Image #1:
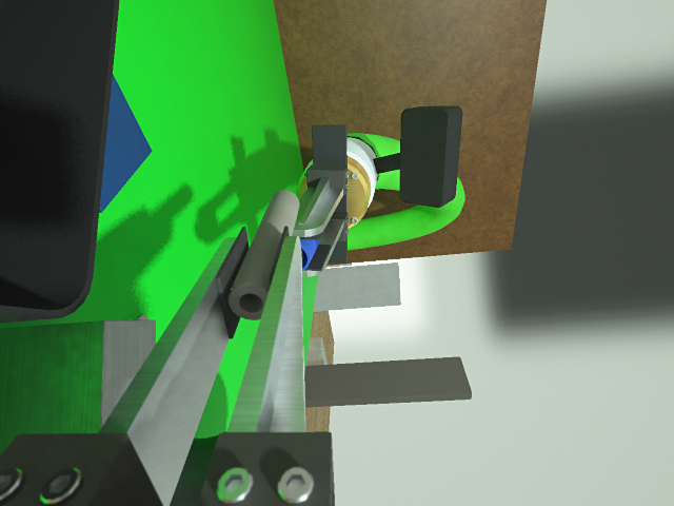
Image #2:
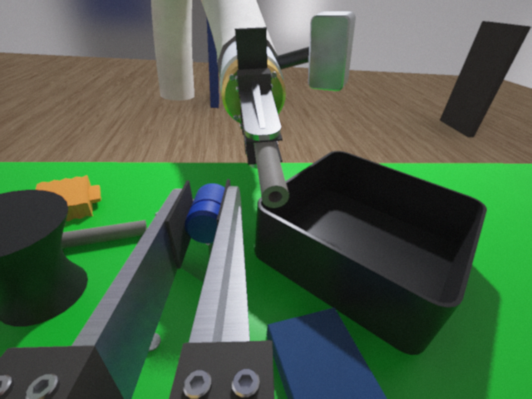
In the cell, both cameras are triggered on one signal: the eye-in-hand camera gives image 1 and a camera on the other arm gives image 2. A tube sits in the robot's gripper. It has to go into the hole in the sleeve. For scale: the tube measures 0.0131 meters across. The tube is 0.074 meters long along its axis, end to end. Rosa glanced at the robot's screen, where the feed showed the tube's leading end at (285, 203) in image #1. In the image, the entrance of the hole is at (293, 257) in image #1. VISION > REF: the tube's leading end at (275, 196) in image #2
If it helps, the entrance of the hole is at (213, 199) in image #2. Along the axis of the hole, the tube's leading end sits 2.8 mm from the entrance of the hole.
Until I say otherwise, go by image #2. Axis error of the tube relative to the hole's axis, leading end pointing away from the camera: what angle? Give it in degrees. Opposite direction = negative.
7

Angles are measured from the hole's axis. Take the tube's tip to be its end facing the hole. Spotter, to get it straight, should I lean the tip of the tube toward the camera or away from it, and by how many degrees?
Toward the camera, 7°
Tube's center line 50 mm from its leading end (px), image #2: (265, 147)
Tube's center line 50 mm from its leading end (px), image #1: (265, 259)
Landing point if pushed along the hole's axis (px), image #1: (286, 201)
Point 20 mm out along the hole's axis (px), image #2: (219, 180)

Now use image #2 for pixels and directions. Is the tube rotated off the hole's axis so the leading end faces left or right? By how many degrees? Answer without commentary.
Right, 6°
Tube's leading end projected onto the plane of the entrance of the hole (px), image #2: (275, 199)
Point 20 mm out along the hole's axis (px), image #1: (282, 277)

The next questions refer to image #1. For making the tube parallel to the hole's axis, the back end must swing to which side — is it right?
No
